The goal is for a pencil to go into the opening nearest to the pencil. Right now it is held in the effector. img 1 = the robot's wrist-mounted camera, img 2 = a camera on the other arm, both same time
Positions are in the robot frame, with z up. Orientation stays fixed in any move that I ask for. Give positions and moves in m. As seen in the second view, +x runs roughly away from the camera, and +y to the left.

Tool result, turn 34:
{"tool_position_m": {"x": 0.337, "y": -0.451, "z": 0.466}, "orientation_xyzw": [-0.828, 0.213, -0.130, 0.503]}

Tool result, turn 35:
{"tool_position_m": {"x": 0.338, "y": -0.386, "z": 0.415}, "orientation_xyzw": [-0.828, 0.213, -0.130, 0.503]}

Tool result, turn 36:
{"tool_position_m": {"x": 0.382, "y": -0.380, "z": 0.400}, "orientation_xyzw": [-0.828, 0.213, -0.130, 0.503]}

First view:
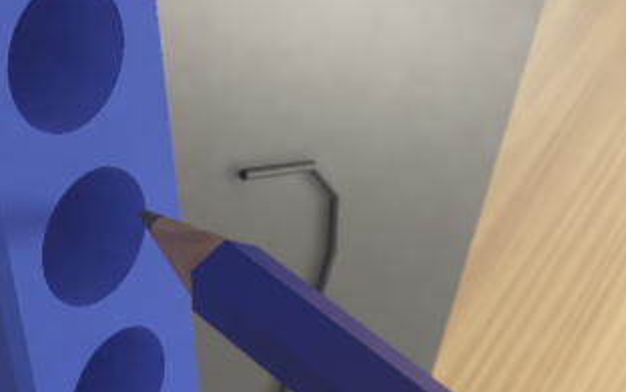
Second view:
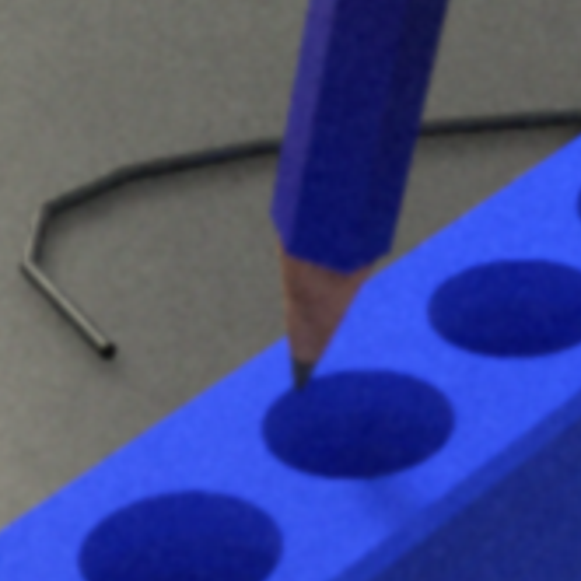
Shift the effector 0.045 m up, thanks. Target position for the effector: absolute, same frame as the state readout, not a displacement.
{"x": 0.382, "y": -0.380, "z": 0.445}
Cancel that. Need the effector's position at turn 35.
{"x": 0.338, "y": -0.386, "z": 0.415}
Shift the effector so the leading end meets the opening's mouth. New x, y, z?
{"x": 0.380, "y": -0.385, "z": 0.398}
